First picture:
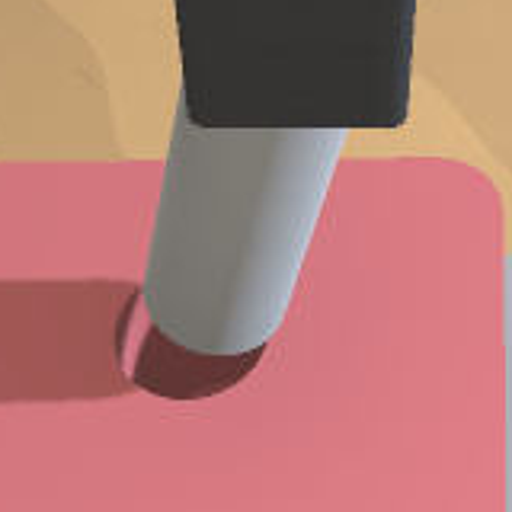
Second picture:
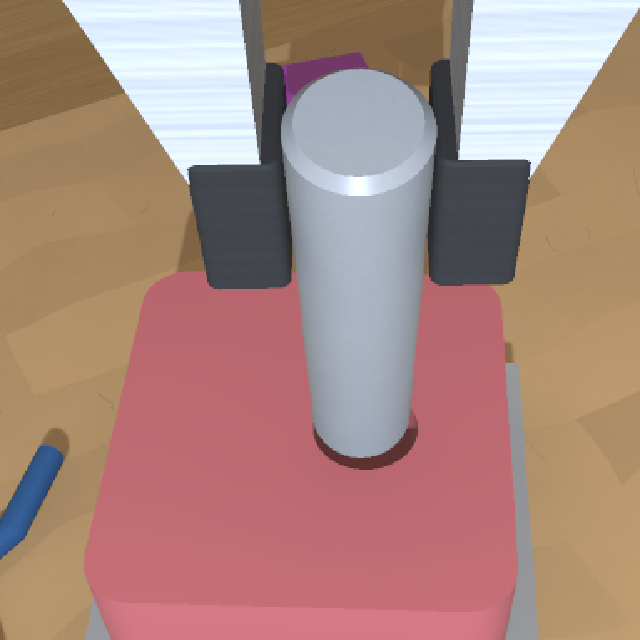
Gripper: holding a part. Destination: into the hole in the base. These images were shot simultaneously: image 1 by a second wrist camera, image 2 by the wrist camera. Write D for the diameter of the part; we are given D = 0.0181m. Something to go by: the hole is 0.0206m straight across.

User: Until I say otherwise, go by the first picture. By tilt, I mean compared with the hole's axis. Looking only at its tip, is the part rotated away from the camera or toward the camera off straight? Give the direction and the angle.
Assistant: Away from the camera, 4.7°

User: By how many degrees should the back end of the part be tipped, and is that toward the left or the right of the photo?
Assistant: 15.9°, toward the left.

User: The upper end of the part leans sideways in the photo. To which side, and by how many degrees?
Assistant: Right, 15.9°

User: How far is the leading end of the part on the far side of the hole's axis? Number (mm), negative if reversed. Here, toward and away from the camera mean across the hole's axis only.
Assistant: -2

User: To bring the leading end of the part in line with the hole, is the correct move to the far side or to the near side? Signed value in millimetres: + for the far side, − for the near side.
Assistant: 2

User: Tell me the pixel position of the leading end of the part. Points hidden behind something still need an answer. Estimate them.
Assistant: [213, 298]

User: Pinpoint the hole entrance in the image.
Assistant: [191, 330]

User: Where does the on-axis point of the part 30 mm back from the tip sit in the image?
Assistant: [251, 154]

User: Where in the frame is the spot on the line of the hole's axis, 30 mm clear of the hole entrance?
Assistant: [149, 195]

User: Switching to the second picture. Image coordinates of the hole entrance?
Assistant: [365, 427]

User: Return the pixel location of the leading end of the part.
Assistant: [361, 415]

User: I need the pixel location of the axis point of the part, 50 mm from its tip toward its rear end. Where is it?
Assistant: [359, 274]

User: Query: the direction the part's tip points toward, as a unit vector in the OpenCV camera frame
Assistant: [0.01, 0.36, 0.93]

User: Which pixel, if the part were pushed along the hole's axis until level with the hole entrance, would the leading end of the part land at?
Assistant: [361, 444]

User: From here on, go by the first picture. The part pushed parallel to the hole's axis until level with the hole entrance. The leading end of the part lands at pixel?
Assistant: [223, 334]

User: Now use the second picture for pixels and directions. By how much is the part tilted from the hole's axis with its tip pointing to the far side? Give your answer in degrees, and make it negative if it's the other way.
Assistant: 16.6
